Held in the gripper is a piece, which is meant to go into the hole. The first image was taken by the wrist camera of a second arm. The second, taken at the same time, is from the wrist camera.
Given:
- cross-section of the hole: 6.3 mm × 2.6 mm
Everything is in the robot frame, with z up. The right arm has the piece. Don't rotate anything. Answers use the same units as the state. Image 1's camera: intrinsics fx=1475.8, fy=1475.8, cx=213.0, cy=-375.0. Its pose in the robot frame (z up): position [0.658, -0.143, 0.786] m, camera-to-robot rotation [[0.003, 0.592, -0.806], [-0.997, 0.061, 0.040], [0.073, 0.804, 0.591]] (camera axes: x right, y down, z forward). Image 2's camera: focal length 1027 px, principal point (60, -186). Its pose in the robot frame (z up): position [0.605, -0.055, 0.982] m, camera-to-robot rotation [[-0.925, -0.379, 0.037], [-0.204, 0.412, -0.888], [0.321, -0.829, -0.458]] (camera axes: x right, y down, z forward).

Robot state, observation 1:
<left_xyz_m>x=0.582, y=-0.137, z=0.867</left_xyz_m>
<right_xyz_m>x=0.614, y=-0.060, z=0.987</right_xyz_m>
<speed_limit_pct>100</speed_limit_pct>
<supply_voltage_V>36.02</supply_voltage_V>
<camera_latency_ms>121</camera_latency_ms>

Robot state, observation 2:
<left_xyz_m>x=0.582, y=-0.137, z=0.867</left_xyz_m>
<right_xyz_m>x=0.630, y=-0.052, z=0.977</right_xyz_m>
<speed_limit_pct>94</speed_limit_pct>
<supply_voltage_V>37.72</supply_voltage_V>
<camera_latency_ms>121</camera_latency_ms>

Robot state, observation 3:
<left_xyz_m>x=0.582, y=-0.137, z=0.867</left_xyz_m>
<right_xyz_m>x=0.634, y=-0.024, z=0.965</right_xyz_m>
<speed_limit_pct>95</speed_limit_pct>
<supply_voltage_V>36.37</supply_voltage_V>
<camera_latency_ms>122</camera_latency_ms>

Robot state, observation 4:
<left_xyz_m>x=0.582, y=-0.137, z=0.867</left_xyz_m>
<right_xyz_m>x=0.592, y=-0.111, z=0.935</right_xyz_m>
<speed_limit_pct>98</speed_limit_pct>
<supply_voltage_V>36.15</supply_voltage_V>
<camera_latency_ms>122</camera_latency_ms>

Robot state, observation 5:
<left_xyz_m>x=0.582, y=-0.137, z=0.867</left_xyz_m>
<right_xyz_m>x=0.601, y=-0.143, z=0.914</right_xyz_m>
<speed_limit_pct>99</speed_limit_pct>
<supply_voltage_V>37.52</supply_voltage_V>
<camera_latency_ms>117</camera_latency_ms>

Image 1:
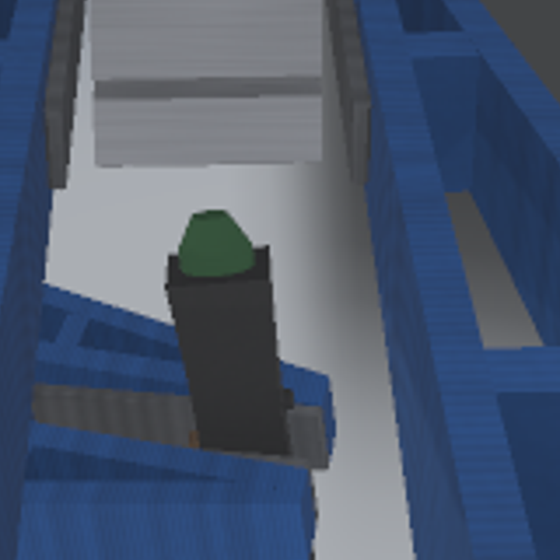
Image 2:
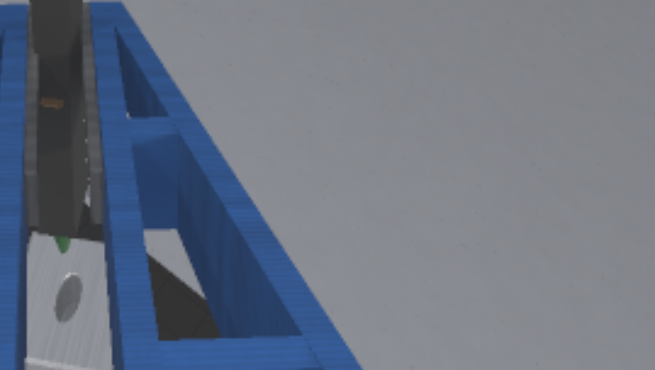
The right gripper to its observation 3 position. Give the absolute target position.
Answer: x=0.634, y=-0.024, z=0.965
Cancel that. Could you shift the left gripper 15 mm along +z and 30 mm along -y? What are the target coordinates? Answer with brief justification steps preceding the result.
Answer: Now at x=0.582, y=-0.137, z=0.867
Move by x=0.000, y=-0.030, z=0.015
x: 0.582 + 0.000 = 0.582
y: -0.137 - 0.030 = -0.167
z: 0.867 + 0.015 = 0.882
Final answer: x=0.582, y=-0.167, z=0.882
